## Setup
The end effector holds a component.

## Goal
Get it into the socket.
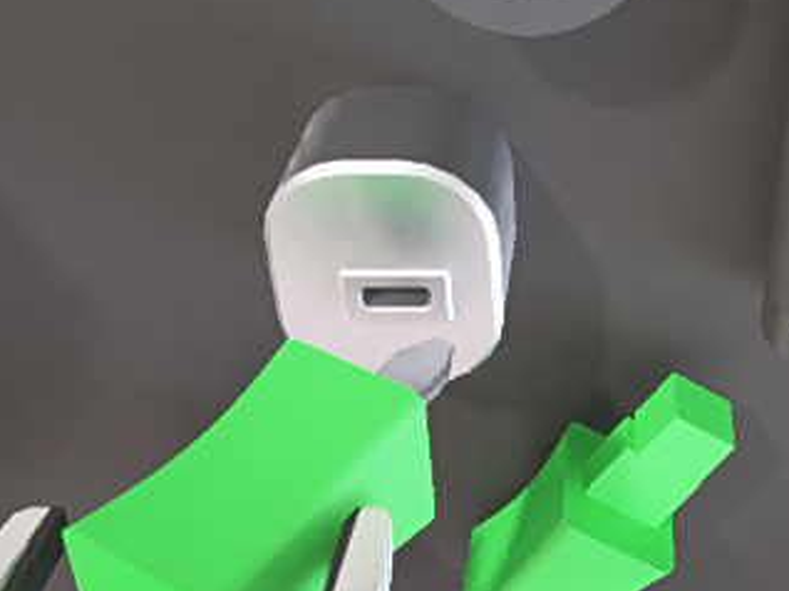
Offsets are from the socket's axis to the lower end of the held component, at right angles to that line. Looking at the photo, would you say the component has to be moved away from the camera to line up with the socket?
No
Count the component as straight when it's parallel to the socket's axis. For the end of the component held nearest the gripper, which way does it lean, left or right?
left
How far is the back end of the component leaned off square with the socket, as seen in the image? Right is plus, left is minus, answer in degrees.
-27°
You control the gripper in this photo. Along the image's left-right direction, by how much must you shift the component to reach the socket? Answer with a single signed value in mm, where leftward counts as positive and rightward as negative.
+7.2 mm
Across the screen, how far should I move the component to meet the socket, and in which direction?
7.2 mm to the left
